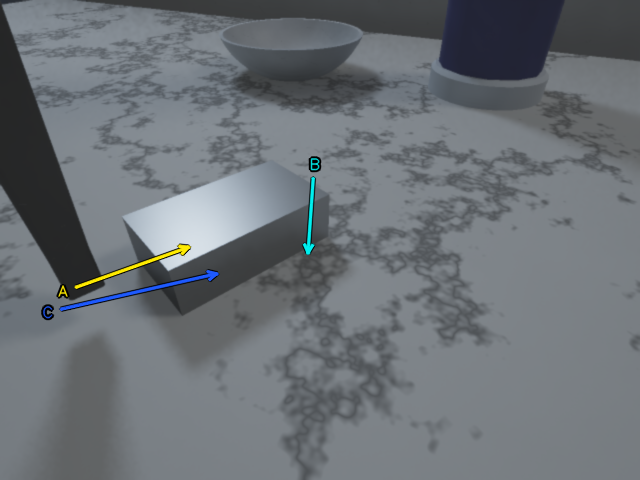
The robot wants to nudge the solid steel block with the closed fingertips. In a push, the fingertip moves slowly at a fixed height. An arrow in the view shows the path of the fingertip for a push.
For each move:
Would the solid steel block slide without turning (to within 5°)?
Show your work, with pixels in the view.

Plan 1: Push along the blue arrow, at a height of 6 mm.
Center of mass: [233, 227]
Path: [61, 309] to [216, 273]
Looking along the push, its line passes 21 mm right of the center of mass.
Pushing on the right turns it counterclockwise.
Answer: No
